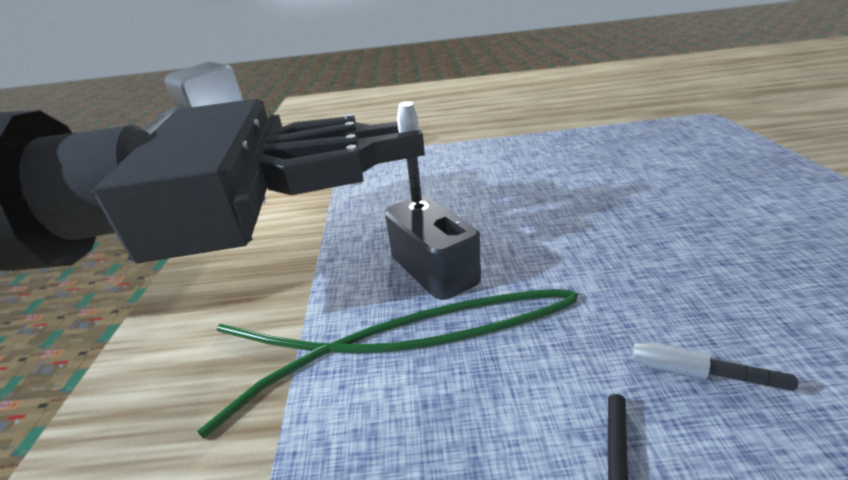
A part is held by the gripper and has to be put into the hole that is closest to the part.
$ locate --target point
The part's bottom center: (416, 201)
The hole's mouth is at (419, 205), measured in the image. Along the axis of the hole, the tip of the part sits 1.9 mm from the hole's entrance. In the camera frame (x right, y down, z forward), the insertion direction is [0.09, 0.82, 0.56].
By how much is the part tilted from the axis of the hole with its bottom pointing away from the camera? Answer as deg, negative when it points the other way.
0

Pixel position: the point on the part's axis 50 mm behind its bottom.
(407, 117)

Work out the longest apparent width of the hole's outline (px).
12 px

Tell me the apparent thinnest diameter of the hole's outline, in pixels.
6 px

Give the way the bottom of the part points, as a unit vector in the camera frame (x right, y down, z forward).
[0.09, 0.82, 0.56]

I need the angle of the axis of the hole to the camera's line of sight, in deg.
61°

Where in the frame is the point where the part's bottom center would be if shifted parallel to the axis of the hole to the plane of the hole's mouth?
(417, 204)
